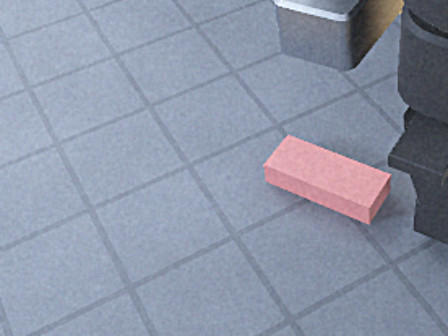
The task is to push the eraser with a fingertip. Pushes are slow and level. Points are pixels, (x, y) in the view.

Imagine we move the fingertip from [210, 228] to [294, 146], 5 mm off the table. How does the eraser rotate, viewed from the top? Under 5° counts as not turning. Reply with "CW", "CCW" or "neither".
CW
